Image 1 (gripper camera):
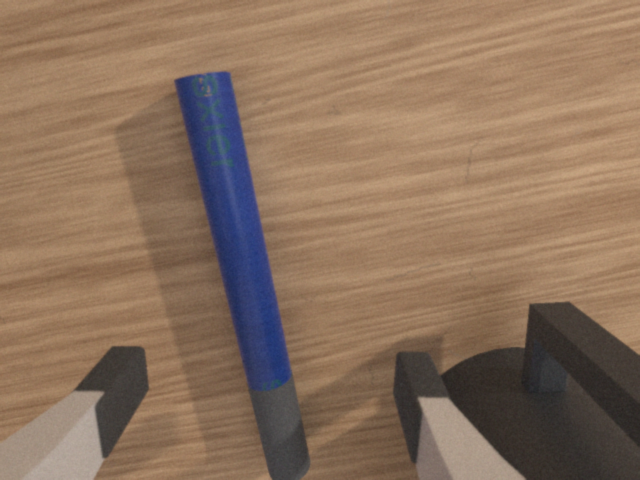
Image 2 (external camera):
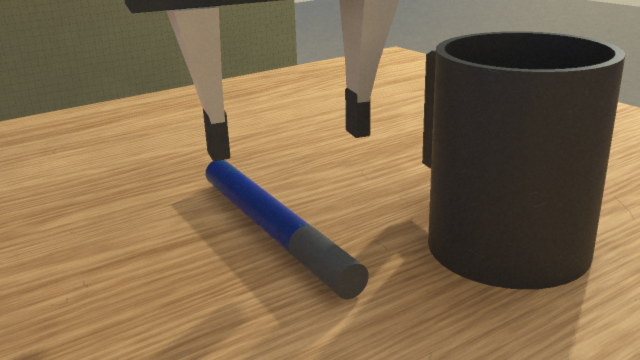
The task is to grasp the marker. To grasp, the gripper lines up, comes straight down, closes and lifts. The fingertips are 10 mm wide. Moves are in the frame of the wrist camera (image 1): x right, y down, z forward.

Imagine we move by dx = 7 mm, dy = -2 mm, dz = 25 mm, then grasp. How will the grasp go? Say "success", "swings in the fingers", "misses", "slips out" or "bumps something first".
misses

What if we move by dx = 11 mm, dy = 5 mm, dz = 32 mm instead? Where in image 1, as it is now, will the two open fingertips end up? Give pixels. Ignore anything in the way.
(222, 353) and (410, 357)

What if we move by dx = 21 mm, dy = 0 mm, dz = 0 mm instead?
(234, 368) and (479, 373)
